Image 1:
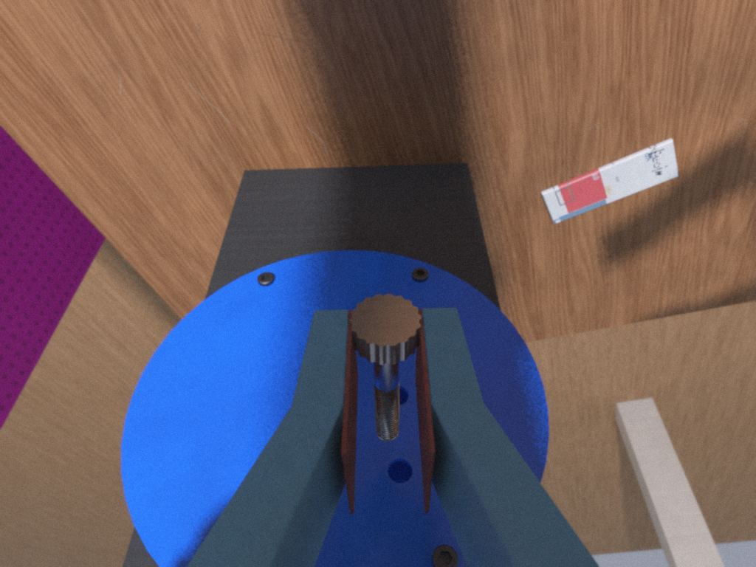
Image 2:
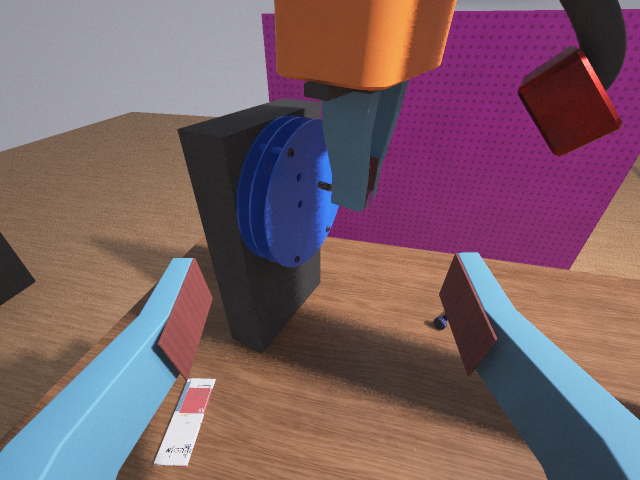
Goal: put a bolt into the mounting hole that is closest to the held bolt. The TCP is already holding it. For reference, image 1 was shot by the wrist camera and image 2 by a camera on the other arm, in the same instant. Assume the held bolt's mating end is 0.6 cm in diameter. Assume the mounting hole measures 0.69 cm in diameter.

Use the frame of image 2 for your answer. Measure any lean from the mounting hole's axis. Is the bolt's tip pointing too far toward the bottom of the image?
No
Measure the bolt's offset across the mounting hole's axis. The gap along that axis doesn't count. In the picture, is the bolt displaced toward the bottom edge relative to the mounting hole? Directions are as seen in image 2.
Yes
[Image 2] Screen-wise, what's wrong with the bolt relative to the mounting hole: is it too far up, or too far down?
It's too far down on the screen.
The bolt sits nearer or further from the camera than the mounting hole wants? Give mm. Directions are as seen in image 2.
Further, 4.3 mm.
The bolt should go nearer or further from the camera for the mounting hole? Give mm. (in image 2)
Nearer, 4.3 mm.
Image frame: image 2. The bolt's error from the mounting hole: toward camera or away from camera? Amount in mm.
Away from camera, 4.3 mm.
